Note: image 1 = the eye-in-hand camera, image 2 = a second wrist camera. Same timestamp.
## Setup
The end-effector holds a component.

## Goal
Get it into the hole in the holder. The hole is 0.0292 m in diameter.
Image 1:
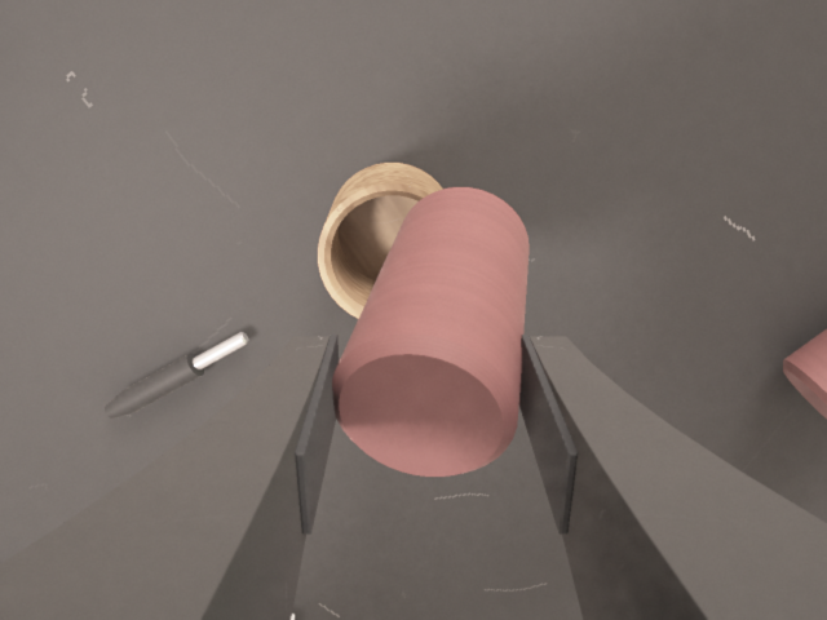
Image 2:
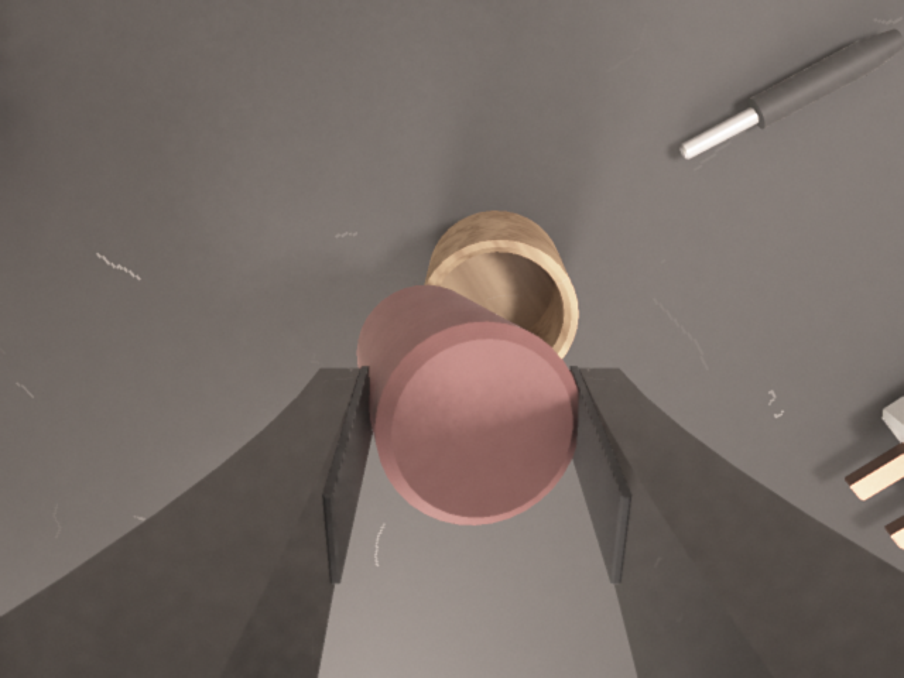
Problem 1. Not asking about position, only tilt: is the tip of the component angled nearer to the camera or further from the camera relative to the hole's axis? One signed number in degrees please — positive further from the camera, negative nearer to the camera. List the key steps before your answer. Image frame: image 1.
Tip at (463, 244)
50 mm back along its center line: (425, 394)
If it were straight, that would be at (502, 340)
The difference has a component of 47.0 px further from the camera
At about 5.84 px/mm, that's 47.0 / 5.84 = 8.0 mm
Its back end leans asin(8.0 / 50) = 9° that way, so its tip points nearer to the camera
Answer: -9
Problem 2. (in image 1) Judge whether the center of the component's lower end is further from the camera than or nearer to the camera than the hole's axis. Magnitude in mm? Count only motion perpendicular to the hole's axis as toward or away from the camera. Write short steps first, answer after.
Image 1: tip at (463, 244), hole at (392, 258)
Image 2: tip at (424, 350), hole at (498, 318)
Let g be the gap along the axis, d the offset away from image 1's camera, and s the offset to the right in image 1
s ≈ 16.6 mm
In image 1 it looks -3.0 mm out along the axis: 0.3 g + 0.94 d - 0.18 s = -3.0
In image 2 it looks 5.7 mm out along the axis: 0.35 g - 0.93 d + 0.08 s = 5.7
Solving: g = 6.7 mm, d = -2.2 mm
Answer: nearer, 2.2 mm
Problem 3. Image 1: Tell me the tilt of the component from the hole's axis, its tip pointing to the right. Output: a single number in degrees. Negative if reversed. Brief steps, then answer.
Tip at (463, 244)
50 mm back along its center line: (425, 394)
If it were straight, that would be at (502, 340)
The difference has a component of 84.6 px to the left
At about 6.63 px/mm, that's 84.6 / 6.63 = 12.8 mm
Its back end leans asin(12.8 / 50) = 15° that way, so its tip points to the right
Answer: +15
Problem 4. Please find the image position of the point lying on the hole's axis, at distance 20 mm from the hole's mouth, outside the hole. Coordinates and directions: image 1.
(392, 287)
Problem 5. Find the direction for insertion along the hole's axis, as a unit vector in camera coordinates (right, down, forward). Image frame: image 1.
[-0.04, -0.38, 0.92]
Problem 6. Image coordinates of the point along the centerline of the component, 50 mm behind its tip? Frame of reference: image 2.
(475, 418)
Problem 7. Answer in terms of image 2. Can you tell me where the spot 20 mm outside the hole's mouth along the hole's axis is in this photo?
(501, 354)
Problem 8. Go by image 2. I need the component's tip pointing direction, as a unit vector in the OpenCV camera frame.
[-0.19, -0.17, 0.97]
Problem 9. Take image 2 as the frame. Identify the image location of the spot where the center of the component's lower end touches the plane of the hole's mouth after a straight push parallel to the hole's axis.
(426, 339)
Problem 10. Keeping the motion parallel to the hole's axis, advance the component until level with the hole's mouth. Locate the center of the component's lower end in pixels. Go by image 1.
(460, 236)
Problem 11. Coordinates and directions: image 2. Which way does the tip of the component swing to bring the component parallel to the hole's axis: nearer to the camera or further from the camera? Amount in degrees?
nearer, 13 degrees
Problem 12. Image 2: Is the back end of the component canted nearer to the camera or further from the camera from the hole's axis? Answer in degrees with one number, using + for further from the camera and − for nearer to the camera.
-13
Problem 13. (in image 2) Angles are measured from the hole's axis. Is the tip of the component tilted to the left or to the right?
The tip is tilted to the left.
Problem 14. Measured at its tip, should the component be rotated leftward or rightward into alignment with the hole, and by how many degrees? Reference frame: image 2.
Rightward, 12°
